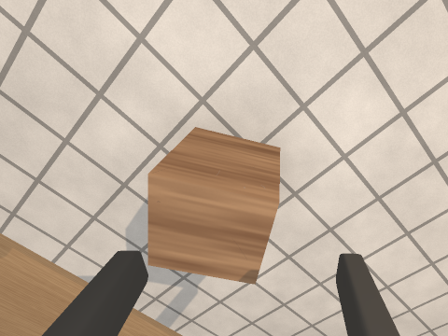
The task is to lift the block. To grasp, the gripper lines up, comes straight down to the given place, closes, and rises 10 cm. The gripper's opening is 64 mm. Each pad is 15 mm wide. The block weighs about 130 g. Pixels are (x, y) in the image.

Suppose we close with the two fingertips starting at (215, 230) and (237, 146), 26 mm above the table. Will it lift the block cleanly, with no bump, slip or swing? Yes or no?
Yes
